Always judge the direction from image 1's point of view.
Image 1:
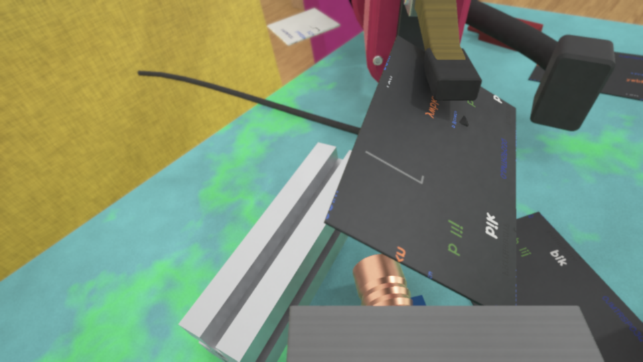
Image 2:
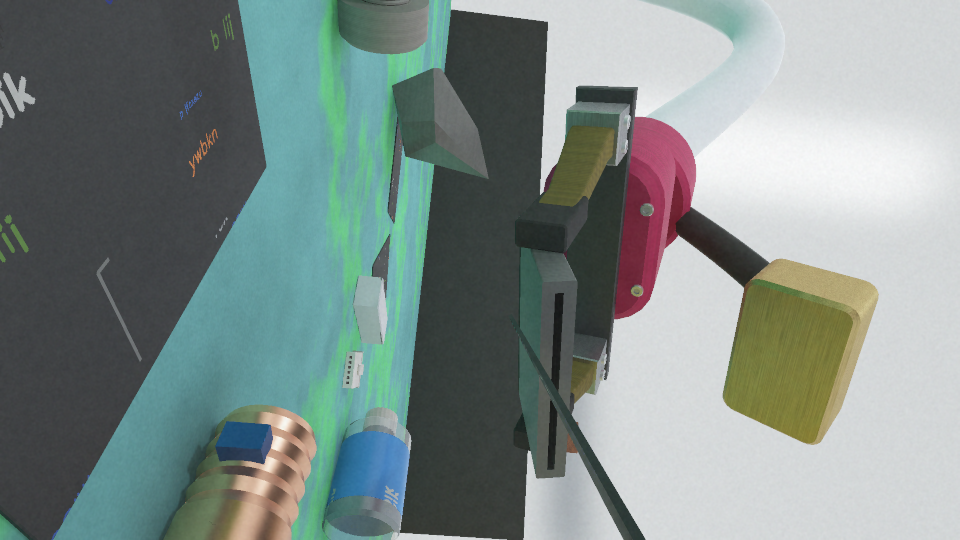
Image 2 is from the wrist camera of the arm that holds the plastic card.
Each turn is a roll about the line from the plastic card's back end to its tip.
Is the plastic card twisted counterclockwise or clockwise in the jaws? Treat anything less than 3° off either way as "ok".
Clockwise
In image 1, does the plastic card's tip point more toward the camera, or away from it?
Toward
